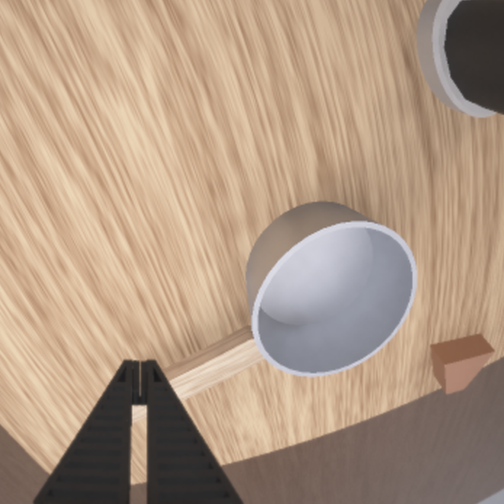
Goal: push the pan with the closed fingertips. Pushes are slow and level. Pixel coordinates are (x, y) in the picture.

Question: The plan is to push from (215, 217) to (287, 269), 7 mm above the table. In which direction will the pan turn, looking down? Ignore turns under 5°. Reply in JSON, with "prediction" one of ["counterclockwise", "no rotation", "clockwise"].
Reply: {"prediction": "no rotation"}
